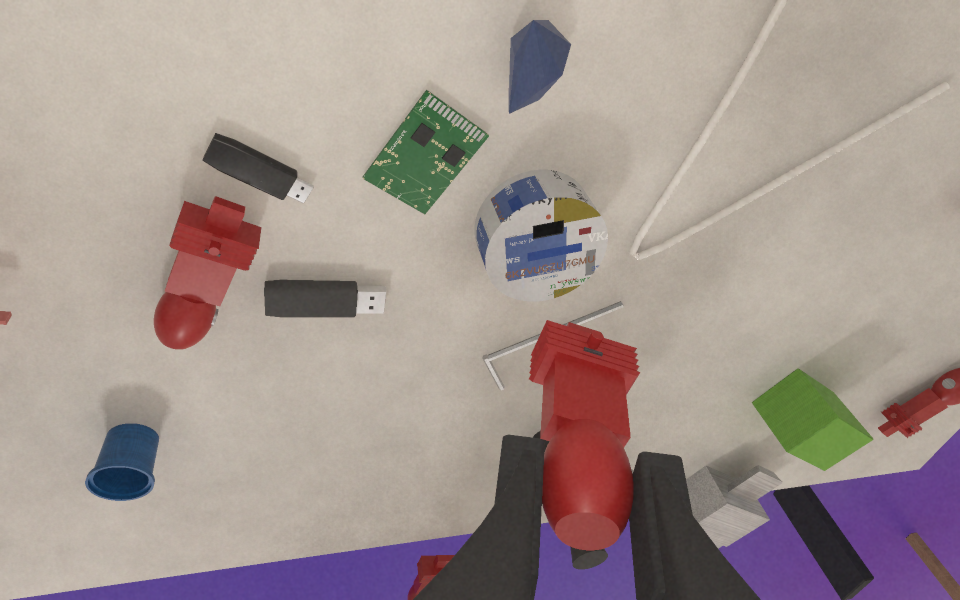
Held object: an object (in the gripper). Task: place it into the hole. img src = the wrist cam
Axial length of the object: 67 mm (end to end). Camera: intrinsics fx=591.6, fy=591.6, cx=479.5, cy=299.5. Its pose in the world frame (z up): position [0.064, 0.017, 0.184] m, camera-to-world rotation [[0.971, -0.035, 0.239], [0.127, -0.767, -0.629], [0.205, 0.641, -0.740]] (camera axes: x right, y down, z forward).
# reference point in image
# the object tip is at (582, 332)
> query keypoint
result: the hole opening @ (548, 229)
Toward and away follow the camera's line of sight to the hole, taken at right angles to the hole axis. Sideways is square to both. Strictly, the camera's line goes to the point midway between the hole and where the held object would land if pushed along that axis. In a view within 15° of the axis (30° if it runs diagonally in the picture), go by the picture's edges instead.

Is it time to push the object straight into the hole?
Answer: No. Swing the object's rear end 14° to the right and 14° further from the camera, pivoting on its tip. Twist it 21° anticlockwise, as seen from its rear end. Shift the object 5.3 mm to the right and 7.1 mm further from the camera. Then guide it straight in.
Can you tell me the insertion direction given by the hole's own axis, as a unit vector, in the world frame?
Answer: [0.00, 0.00, -1.00]
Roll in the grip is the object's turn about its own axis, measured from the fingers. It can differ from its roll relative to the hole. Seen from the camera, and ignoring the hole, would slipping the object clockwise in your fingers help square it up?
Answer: No
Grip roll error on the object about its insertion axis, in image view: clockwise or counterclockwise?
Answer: clockwise
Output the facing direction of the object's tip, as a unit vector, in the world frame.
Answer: [0.34, -0.06, -0.94]
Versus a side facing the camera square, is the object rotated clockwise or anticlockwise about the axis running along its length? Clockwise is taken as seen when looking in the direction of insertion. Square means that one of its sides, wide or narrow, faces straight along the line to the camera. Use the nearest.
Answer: Clockwise
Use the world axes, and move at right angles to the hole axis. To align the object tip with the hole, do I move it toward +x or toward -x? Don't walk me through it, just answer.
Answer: +x
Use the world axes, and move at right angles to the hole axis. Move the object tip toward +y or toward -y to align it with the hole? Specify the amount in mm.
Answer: -y, 3.1 mm
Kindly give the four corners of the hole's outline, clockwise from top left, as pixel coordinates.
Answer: (533, 226), (563, 220), (562, 233), (533, 238)
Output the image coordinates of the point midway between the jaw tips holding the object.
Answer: (586, 467)
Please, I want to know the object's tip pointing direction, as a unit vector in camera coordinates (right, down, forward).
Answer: [0.13, -0.57, 0.81]
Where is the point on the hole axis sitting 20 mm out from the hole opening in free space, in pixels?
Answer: (564, 260)
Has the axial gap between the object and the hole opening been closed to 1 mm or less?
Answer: No
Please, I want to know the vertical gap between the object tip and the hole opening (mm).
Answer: 59.9 mm
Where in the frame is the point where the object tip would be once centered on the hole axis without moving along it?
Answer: (605, 338)
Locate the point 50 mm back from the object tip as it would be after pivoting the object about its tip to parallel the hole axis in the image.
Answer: (653, 477)
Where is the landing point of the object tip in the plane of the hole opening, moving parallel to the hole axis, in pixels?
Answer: (528, 222)
